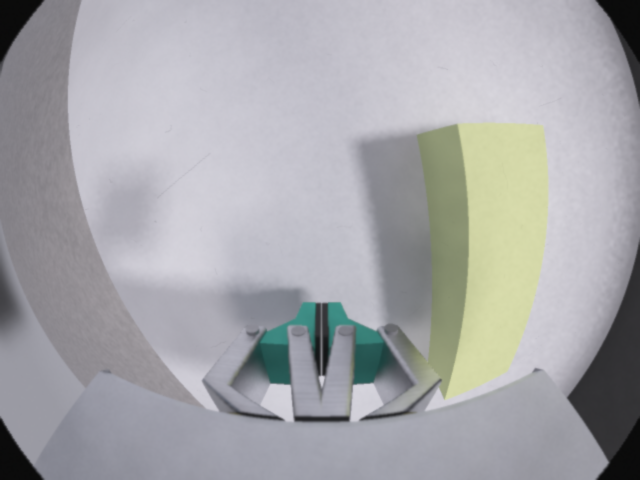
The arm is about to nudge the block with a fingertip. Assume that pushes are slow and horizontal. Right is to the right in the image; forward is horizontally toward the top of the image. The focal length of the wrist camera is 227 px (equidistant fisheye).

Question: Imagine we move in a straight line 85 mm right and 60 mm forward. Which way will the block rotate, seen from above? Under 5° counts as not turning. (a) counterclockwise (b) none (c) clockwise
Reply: c

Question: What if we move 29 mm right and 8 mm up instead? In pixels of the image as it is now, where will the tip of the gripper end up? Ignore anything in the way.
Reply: (392, 332)
